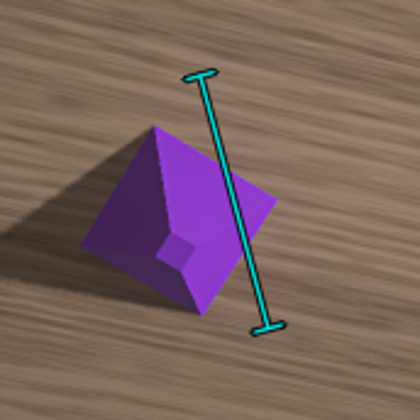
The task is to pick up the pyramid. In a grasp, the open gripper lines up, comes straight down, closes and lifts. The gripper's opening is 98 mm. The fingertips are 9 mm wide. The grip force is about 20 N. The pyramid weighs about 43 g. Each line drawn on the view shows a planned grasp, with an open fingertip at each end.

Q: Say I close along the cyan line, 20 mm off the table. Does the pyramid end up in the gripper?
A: No.
